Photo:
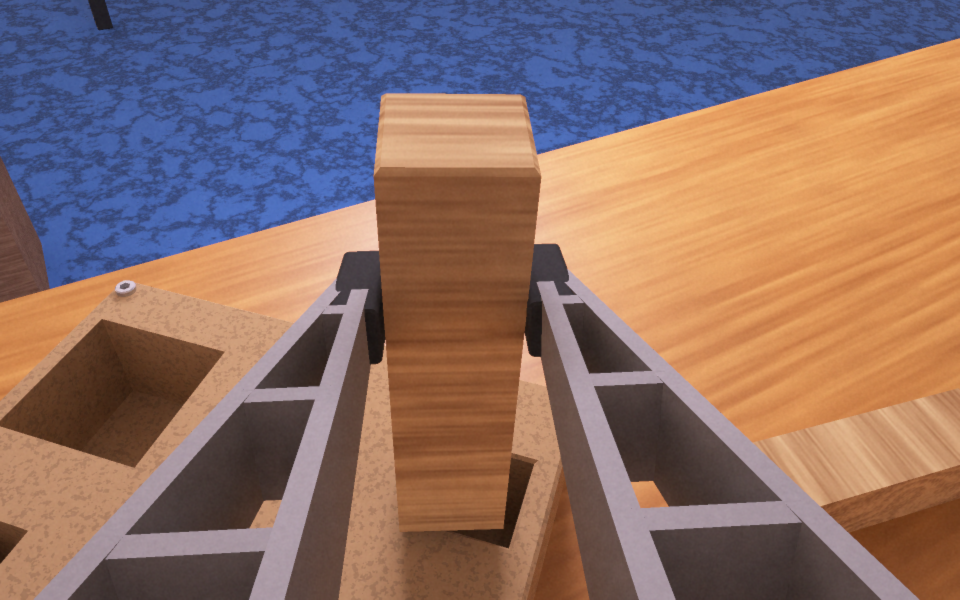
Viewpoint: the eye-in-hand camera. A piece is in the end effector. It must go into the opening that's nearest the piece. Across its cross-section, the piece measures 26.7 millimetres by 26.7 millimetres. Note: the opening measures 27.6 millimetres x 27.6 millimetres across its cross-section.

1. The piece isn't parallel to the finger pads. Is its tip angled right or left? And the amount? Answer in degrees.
left, 2.7°
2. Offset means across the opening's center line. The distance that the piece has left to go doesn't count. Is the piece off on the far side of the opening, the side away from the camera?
No
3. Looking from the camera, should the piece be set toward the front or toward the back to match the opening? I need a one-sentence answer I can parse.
It should be set toward the back.
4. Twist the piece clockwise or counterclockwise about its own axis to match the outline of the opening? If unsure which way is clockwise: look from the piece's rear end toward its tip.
clockwise
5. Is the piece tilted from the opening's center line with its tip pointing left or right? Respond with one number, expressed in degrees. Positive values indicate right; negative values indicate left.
-0.2
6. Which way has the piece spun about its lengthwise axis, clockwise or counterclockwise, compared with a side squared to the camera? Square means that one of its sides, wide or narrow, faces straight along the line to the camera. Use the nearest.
counterclockwise
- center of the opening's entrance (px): (474, 488)
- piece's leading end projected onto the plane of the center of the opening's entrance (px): (450, 495)
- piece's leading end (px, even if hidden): (450, 487)
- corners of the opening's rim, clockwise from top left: (443, 437), (534, 462), (509, 546), (410, 517)
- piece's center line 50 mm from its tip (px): (452, 363)
